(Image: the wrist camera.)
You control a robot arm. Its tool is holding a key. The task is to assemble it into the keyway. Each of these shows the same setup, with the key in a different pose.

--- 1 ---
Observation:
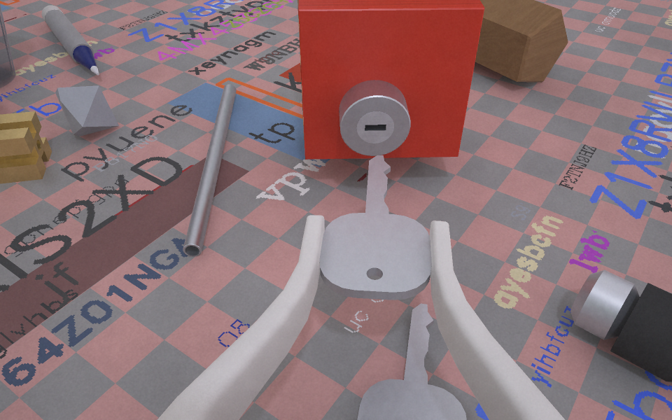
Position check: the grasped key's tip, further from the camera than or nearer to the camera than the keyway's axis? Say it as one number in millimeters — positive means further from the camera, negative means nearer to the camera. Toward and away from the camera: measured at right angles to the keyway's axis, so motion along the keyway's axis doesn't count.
0.0
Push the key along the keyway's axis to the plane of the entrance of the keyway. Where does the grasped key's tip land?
[375, 127]
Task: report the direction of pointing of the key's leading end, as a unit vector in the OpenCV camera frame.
[0.09, -0.65, 0.75]

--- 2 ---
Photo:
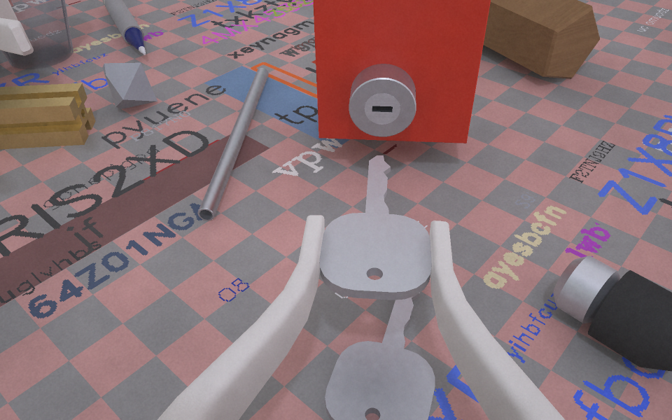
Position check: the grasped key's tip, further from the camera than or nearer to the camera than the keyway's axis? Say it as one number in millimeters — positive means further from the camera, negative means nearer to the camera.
0.0
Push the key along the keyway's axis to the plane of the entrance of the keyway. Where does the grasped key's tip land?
[382, 109]
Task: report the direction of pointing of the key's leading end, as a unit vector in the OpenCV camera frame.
[0.09, -0.65, 0.75]

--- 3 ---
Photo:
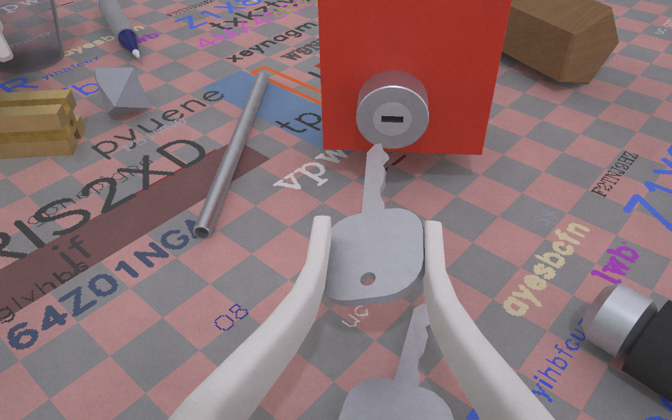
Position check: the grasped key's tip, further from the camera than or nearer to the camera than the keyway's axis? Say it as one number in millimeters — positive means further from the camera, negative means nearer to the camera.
0.4
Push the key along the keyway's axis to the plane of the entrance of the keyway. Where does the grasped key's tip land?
[380, 120]
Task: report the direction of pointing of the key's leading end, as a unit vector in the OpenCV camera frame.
[0.09, -0.75, 0.66]

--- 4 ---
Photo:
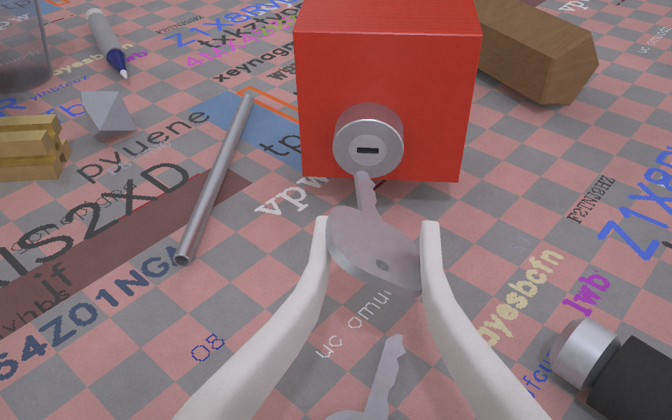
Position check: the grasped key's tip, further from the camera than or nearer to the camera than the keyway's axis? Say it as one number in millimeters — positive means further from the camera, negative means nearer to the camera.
1.4
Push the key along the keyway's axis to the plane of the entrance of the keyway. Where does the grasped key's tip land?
[365, 153]
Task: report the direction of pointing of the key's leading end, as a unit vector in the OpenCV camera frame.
[-0.03, -0.52, 0.86]

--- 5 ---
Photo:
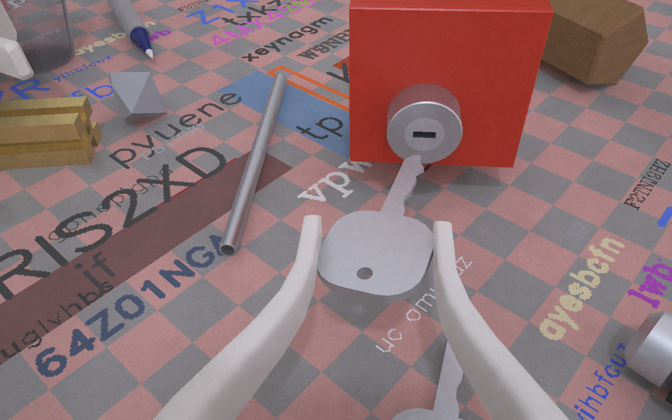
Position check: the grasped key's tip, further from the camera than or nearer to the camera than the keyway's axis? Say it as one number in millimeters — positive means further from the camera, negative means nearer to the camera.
1.8
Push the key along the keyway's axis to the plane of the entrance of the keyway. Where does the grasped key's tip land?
[417, 139]
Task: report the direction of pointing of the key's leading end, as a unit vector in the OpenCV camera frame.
[0.36, -0.65, 0.67]

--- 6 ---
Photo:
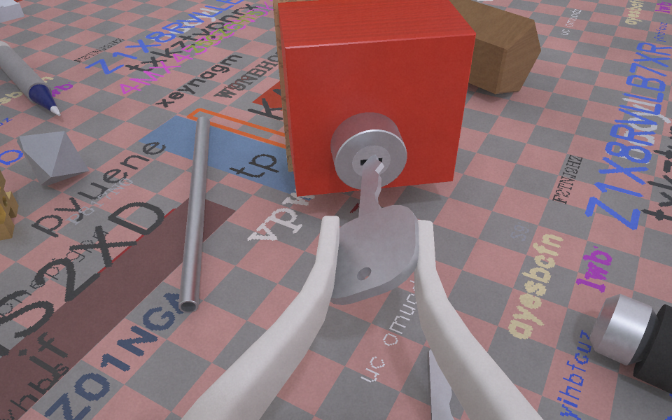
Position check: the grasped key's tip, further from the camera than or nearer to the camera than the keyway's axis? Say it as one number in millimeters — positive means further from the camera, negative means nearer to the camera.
-4.3
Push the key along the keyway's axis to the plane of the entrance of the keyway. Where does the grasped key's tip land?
[371, 150]
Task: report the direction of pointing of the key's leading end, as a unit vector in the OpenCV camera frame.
[0.09, -0.65, 0.75]

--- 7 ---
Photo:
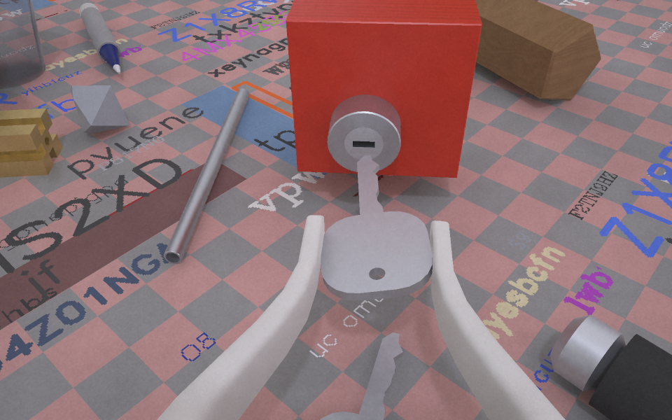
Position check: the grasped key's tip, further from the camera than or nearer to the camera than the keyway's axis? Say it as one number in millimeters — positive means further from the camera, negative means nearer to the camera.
-0.1
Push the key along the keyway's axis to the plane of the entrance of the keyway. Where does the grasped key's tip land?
[368, 144]
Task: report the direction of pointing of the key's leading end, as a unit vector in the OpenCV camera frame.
[-0.01, -0.65, 0.76]

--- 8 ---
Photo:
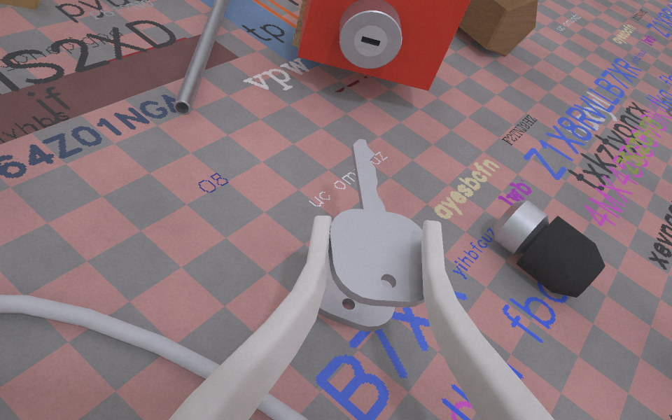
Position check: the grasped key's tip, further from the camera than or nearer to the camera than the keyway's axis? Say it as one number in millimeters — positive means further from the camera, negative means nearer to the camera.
1.3
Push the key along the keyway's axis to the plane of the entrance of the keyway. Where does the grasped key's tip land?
[358, 45]
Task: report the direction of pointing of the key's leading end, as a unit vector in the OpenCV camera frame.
[-0.10, -0.78, 0.62]
